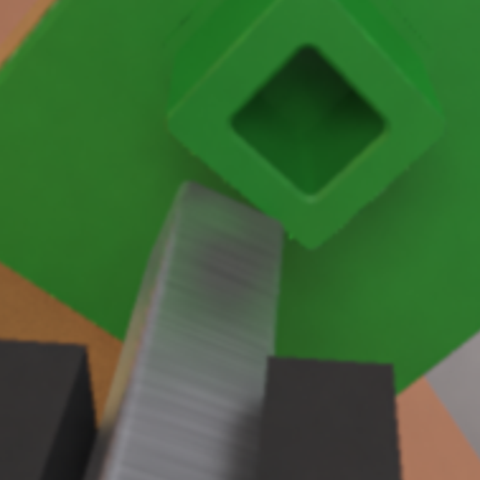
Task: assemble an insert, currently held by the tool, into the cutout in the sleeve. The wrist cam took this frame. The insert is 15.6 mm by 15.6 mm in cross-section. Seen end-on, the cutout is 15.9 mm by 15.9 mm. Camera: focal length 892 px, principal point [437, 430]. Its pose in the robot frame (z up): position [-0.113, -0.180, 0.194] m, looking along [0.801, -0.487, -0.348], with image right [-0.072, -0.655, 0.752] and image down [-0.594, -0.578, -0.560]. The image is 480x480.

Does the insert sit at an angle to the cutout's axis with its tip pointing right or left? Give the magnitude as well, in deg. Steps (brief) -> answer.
Tip at [216, 244]
30 mm back along its center line: [192, 369]
If it were straight, that would be at [210, 369]
The difference has a component of 18.1 px left
At about 8.44 px/mm, that's 18.1 / 8.44 = 2.1 mm
Its rear end leans asin(2.1 / 30) = 4° that way, so its tip points right
=> 4° right

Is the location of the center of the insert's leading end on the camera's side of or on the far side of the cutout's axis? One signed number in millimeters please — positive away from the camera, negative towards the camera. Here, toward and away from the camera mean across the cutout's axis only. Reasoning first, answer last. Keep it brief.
Tip at [216, 244], cutout at [309, 127]
Gap along the axis ≈ 0.8 mm
Pushed straight in, it lands at [216, 241]
Its miss has a component of 116.2 px away from the camera
Scale that way ≈ 6.5 px/mm
Offset = 116.2 / 6.5 = 17.9 mm
=> 17.9

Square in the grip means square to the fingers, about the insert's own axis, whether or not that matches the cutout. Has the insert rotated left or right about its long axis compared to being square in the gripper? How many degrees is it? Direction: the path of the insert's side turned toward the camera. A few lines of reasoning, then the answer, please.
Across its tip, its midline runs from [164, 221] to [265, 265]
Square in the fingers, that would run from [161, 239] to [270, 248]
So it's rolled about 22° right
=> 22° right

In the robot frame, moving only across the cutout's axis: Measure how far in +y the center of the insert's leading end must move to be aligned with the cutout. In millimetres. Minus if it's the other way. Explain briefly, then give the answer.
Move right ≈ 13.4 mm, along [0.10, -0.72, 0.69]
Move away from the camera ≈ -17.9 mm, along [0.09, -0.68, -0.73]
y: 13.4 × -0.72 + -17.9 × -0.68 = 2.5 mm
=> 2.5

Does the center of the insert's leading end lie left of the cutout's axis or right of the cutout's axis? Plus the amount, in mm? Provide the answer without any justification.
13.4 mm left

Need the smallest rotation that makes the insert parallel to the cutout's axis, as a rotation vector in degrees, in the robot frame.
[0, 3, 3]

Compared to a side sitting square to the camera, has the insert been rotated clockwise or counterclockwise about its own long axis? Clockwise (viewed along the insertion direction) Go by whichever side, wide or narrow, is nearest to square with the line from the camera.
clockwise

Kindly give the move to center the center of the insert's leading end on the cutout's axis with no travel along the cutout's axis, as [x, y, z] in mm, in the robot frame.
[-0.3, 2.5, 22.2]

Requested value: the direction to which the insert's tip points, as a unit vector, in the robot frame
[1.00, 0.08, 0.05]

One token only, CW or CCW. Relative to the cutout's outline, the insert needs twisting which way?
CW

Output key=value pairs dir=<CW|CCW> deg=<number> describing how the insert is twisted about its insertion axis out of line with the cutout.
dir=CCW deg=19
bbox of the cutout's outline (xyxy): [225, 43, 390, 202]
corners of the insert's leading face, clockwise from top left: [184, 177], [287, 224], [245, 304], [146, 263]
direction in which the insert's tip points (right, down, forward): [-0.09, -0.66, 0.74]
